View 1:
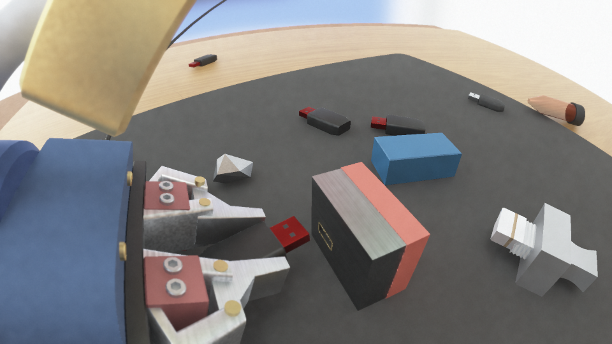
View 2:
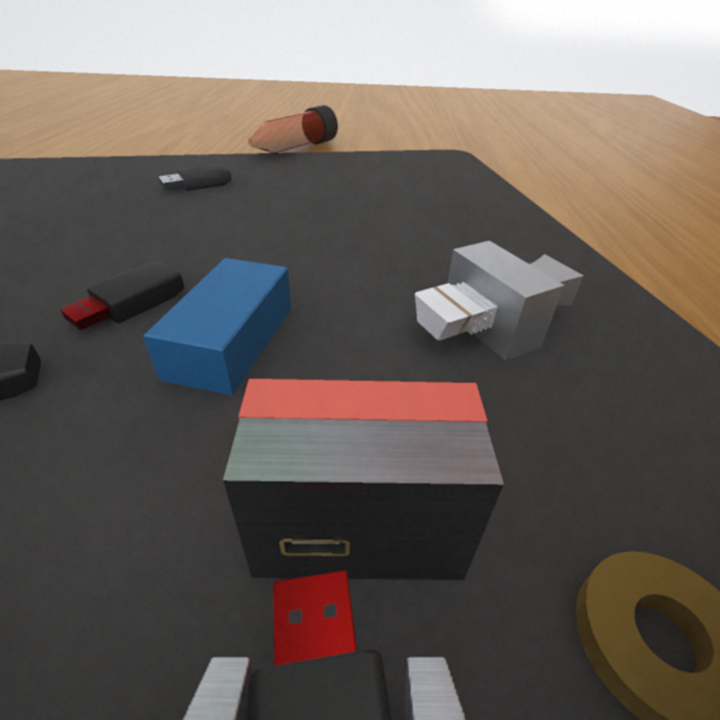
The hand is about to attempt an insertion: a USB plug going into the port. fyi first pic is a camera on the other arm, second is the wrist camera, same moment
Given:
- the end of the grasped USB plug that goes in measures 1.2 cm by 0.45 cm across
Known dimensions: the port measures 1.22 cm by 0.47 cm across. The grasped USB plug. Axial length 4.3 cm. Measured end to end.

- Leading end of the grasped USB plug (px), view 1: (302, 227)
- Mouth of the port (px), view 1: (325, 236)
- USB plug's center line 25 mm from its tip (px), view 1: (245, 256)
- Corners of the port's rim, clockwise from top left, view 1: (319, 223), (331, 242), (331, 249), (318, 230)
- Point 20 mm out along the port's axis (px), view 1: (281, 250)
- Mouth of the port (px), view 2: (315, 547)
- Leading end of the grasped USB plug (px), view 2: (311, 579)
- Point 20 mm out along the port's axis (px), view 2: (305, 665)
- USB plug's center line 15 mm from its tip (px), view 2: (318, 691)
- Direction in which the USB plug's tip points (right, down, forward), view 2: [-0.15, -0.70, 0.70]
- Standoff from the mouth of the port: 11.0 mm
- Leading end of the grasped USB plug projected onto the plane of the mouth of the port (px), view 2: (316, 518)
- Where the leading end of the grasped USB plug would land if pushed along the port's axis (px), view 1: (326, 219)
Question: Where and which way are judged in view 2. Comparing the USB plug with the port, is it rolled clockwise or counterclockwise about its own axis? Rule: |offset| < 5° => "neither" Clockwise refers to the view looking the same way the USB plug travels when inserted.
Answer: neither
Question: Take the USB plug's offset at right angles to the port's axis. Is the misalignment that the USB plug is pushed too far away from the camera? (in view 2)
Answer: No
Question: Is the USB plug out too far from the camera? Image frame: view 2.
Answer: No
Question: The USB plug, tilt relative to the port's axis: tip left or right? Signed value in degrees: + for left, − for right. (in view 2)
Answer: 8.9
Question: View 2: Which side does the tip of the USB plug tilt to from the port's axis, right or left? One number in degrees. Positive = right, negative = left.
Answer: -8.9
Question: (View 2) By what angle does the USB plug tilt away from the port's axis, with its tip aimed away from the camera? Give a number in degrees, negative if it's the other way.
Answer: -3.7
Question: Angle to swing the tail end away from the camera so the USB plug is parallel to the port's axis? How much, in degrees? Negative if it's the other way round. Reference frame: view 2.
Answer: -3.7
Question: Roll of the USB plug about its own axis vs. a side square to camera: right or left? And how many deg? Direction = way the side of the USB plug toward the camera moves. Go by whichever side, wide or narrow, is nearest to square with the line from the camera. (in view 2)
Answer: Left, 2.7°
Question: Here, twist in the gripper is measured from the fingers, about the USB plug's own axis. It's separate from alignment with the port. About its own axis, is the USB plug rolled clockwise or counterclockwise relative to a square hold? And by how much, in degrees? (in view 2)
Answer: Clockwise, 0.4°
